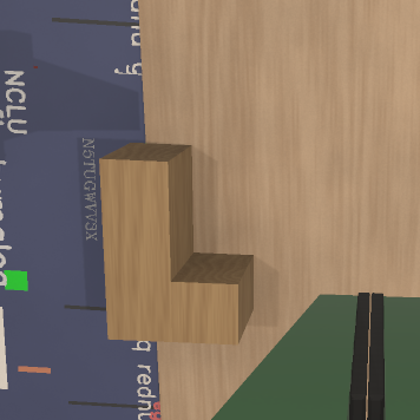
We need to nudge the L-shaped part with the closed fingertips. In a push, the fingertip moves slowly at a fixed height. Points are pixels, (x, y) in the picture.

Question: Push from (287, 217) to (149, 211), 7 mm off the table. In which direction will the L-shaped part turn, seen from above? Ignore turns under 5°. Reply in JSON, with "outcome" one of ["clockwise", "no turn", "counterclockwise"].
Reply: {"outcome": "counterclockwise"}
